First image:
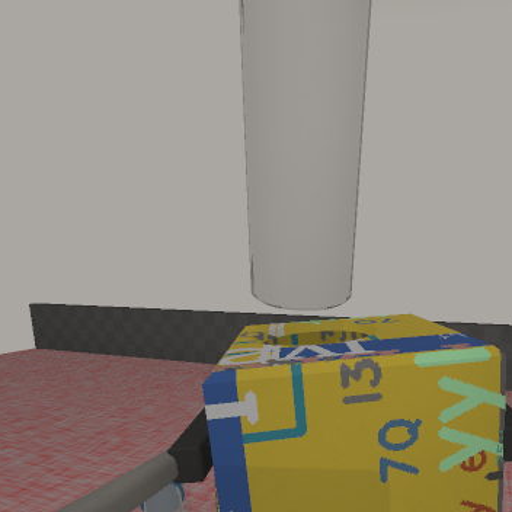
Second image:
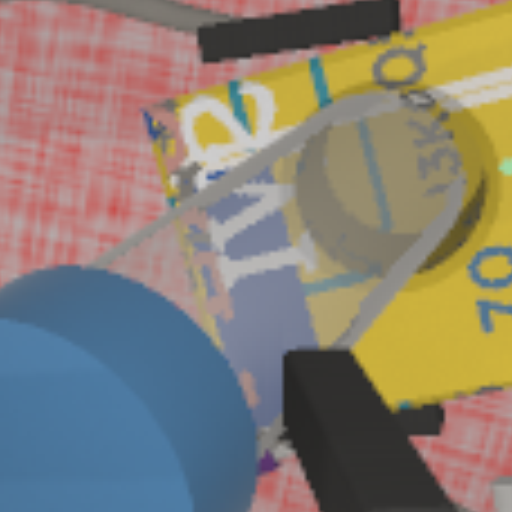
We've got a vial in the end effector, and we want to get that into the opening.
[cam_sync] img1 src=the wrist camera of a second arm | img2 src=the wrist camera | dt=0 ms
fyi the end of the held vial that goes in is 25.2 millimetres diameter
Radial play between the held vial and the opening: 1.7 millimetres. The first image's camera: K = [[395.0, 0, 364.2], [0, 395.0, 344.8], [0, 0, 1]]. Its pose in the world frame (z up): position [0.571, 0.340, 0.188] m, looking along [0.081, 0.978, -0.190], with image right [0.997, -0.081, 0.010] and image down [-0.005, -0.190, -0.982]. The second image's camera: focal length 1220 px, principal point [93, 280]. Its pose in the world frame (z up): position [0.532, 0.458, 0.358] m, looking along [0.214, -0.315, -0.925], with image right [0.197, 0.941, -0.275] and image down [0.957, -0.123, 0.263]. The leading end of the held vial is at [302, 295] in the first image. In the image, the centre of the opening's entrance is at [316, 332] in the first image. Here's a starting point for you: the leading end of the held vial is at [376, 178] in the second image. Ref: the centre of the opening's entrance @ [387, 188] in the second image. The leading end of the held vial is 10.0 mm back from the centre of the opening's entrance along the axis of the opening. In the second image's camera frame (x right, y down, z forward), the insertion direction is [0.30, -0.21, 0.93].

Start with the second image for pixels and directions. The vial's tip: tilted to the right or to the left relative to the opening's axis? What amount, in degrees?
Right, 12°
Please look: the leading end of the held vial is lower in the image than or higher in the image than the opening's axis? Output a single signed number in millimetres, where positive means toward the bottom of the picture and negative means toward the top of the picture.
-2.8
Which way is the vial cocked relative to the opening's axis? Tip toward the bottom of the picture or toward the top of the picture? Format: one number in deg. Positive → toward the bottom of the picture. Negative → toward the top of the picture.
-9
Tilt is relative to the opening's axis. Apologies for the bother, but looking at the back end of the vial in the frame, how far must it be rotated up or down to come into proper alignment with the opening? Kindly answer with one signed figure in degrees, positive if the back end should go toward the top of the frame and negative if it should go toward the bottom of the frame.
+9°
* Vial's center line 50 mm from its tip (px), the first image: [305, 60]
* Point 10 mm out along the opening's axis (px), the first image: [313, 294]
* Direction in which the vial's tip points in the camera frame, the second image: [0.49, -0.33, 0.81]
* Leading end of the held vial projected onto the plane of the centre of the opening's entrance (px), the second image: [382, 169]
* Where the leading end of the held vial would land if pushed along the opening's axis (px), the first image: [305, 333]
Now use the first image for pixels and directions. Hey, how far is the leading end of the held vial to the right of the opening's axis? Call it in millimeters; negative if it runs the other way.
-2.9
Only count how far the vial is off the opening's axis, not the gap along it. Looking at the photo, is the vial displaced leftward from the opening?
Yes
